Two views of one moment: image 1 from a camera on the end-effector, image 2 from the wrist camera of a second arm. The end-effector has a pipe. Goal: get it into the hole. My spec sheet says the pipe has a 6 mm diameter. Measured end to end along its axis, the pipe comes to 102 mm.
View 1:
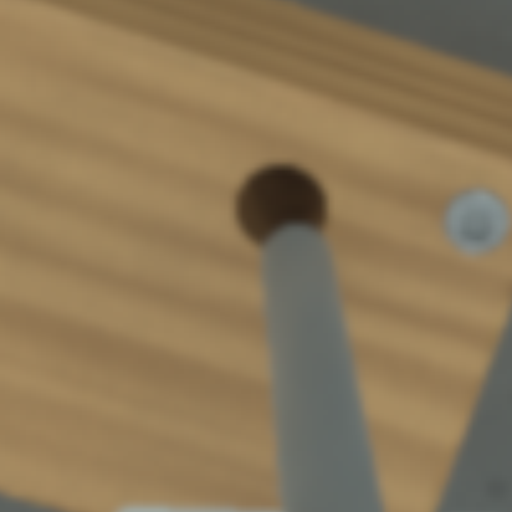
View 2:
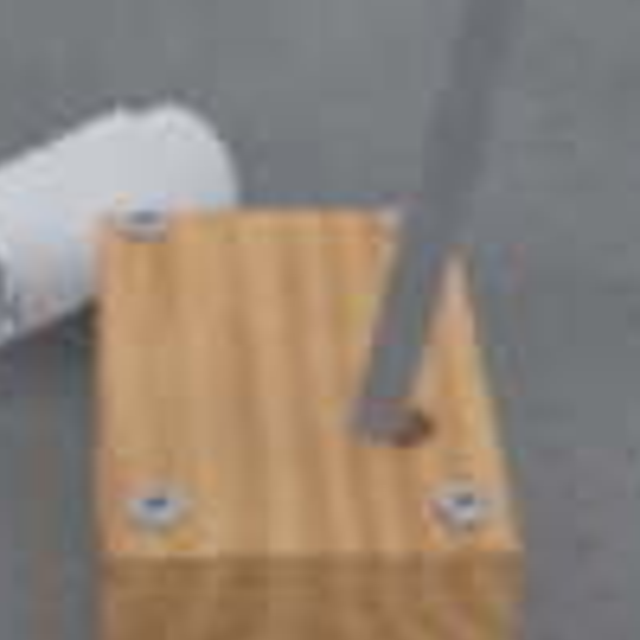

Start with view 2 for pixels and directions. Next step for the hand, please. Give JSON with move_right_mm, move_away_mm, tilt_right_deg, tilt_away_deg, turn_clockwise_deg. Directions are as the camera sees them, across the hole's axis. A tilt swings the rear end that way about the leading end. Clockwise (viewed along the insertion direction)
{"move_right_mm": 2.9, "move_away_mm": 3.0, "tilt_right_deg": -10, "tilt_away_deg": 3, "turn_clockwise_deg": 0}
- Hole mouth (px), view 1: (281, 208)
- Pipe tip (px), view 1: (296, 260)
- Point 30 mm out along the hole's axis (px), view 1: (240, 338)
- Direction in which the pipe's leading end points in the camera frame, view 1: [-0.17, -0.05, 0.98]
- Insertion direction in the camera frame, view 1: [-0.04, -0.17, 0.98]
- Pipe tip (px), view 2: (375, 426)
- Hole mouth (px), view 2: (403, 426)
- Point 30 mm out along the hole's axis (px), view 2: (420, 183)
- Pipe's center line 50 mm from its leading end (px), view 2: (488, 24)
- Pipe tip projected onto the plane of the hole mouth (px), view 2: (374, 440)
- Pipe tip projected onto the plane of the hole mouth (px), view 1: (298, 253)
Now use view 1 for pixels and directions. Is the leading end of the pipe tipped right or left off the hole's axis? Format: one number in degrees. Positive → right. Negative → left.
-5
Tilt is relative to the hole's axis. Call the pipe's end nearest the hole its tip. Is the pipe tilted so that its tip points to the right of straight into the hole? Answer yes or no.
no
